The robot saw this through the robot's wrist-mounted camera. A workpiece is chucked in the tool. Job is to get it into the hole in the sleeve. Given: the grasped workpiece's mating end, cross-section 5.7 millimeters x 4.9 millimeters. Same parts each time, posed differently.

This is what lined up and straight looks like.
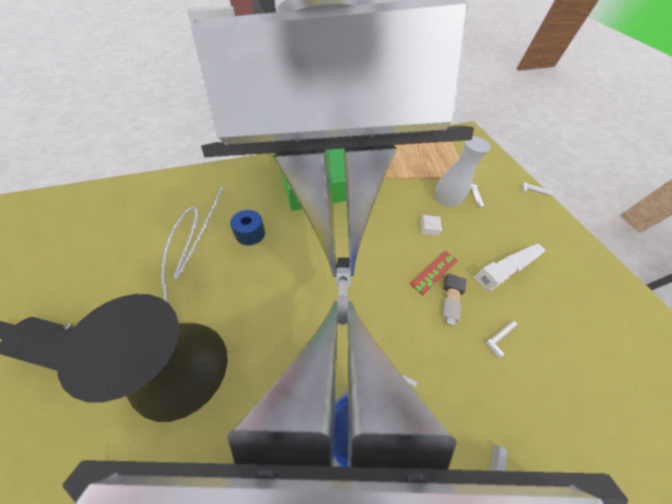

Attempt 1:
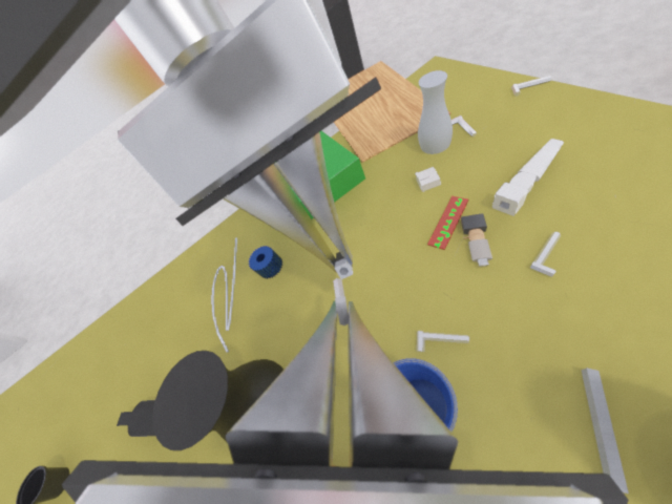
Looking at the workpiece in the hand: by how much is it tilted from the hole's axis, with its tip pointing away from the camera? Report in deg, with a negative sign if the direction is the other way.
-3
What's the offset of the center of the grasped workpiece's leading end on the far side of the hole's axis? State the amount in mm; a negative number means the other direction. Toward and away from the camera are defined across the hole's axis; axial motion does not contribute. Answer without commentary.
1.2
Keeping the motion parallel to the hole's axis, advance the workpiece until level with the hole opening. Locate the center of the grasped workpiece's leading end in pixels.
[338, 272]

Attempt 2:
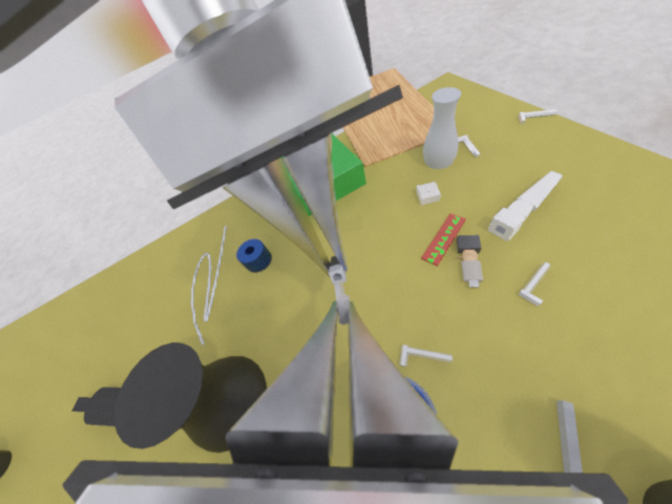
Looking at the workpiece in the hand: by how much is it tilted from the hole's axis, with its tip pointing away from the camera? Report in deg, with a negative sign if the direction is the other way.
0
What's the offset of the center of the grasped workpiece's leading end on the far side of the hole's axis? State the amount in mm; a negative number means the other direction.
1.3
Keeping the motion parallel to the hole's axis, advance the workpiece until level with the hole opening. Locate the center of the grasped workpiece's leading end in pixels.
[338, 279]

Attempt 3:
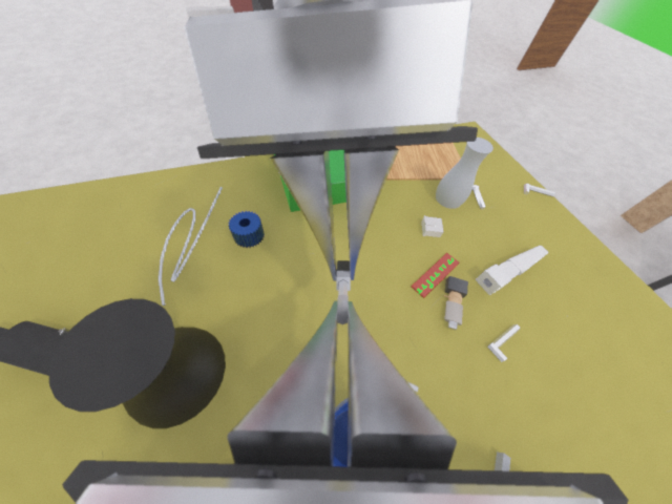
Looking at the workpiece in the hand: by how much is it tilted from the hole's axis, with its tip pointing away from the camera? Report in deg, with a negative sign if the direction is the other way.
0
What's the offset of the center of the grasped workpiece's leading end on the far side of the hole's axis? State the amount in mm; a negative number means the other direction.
-0.2
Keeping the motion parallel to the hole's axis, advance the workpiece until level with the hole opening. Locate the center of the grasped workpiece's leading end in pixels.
[343, 283]

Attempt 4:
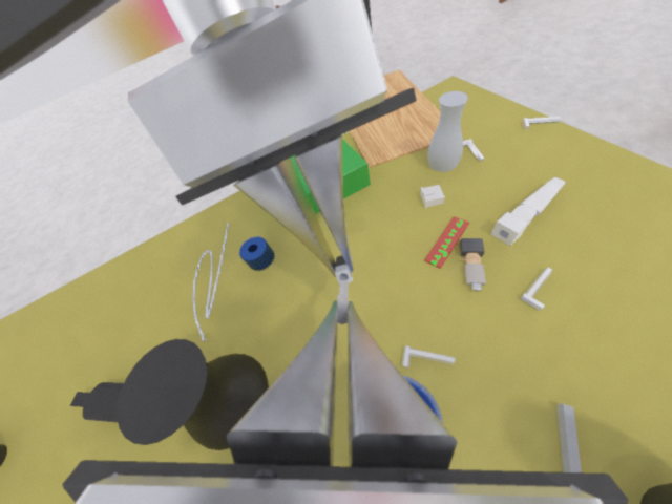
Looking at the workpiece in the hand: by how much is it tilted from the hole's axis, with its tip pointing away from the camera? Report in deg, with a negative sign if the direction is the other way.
1
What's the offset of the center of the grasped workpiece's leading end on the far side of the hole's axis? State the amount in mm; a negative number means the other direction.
1.5
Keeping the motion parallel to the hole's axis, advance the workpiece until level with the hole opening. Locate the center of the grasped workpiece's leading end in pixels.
[344, 279]

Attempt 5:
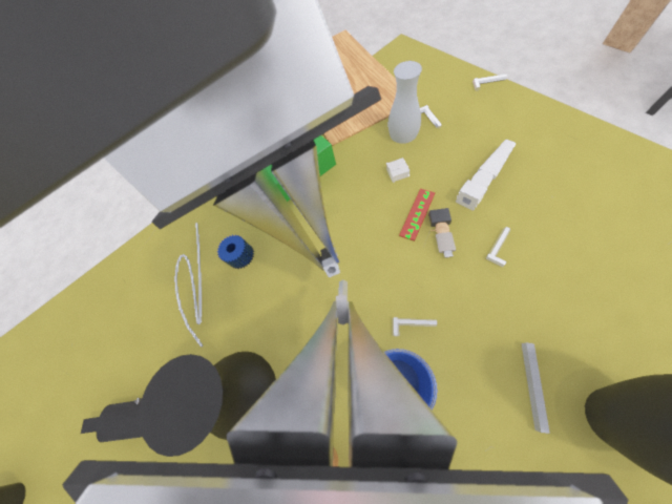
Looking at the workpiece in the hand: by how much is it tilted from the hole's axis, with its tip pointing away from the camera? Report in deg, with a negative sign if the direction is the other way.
9
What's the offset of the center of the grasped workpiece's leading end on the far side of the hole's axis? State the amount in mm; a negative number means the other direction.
-1.1
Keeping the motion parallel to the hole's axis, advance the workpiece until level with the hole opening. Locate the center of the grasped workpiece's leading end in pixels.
[338, 267]

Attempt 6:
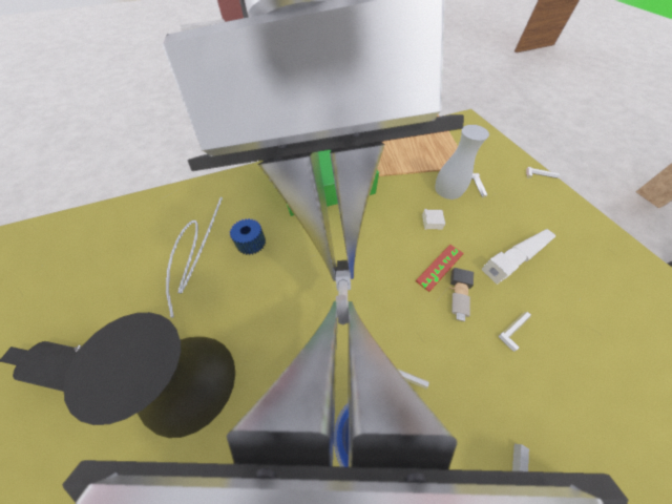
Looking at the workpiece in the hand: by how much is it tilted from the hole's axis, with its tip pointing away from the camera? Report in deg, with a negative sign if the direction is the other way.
0
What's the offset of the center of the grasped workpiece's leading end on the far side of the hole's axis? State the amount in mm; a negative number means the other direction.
0.0
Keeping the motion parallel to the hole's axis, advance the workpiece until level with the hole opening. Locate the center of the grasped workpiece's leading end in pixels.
[343, 283]

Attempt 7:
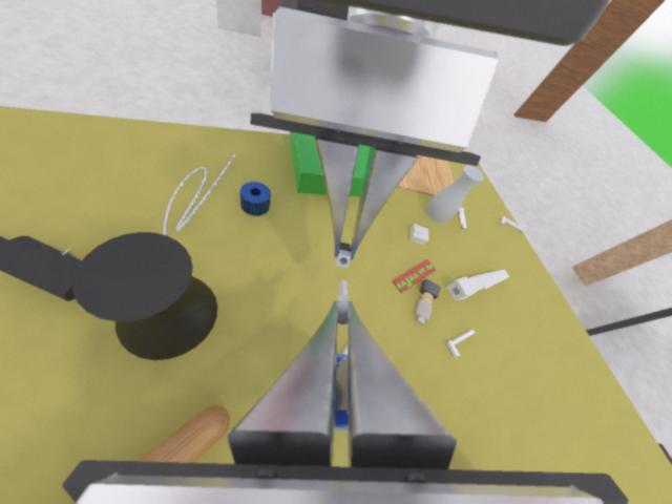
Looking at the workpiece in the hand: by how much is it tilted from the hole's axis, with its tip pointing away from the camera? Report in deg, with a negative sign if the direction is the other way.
0
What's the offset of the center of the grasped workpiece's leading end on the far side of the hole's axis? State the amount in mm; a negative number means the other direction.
1.4
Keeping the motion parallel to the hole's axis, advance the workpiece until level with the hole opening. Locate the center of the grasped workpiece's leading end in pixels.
[343, 262]
